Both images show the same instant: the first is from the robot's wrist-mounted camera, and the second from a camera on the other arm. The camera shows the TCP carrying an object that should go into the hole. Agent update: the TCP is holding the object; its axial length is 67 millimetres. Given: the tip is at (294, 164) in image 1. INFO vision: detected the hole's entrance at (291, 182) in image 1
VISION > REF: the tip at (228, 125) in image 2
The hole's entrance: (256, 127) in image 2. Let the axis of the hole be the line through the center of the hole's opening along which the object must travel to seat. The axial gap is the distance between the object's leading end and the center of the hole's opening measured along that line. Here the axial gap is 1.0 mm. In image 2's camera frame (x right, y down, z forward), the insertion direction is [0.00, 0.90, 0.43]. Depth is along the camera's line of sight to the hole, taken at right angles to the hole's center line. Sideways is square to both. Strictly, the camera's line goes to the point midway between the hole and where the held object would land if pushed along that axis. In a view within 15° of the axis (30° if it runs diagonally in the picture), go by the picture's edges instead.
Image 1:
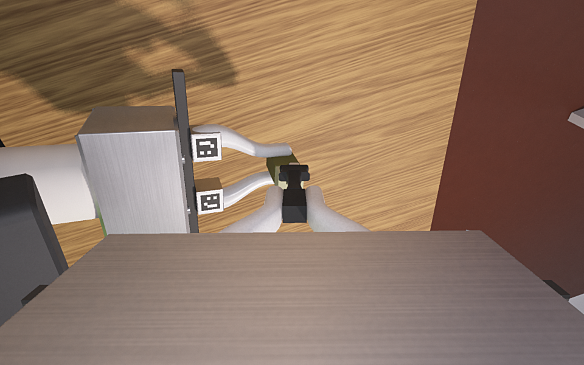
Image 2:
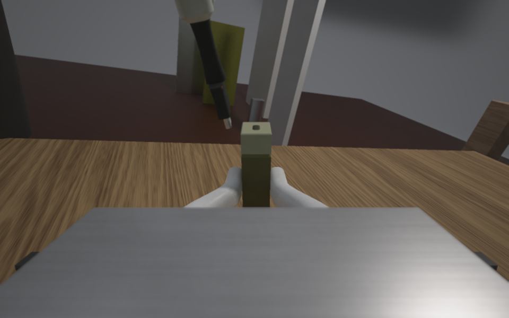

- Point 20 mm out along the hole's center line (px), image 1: (300, 199)
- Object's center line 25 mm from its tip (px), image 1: (294, 178)
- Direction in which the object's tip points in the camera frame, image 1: [0.00, -0.34, 0.94]
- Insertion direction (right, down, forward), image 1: [-0.27, -0.48, 0.83]
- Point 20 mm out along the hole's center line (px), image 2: (256, 82)
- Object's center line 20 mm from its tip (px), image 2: (217, 84)
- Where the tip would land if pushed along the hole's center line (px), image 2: (228, 127)
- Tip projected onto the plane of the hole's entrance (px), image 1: (293, 164)

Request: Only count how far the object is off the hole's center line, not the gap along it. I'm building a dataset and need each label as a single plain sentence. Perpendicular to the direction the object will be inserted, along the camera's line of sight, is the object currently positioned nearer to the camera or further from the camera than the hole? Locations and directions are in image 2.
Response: It is positioned further from the camera.

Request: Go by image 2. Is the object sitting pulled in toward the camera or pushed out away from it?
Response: Pushed out away from the camera, 1.1 mm.

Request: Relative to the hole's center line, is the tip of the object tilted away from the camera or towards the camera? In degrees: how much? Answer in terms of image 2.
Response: 16 degrees away

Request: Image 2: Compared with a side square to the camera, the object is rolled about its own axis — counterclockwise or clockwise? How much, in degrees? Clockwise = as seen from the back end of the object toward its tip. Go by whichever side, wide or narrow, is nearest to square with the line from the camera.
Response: Can't tell exactly from this view: somewhere between 16 degrees clockwise and 19 degrees counterclockwise. A closer look or another angle would help.

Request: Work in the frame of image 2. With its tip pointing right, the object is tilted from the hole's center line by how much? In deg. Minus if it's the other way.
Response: 10

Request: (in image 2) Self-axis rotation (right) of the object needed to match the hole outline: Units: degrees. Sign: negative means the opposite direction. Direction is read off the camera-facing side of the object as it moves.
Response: -4

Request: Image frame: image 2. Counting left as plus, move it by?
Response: -12.5 mm

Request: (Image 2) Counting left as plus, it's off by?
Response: 12.5 mm
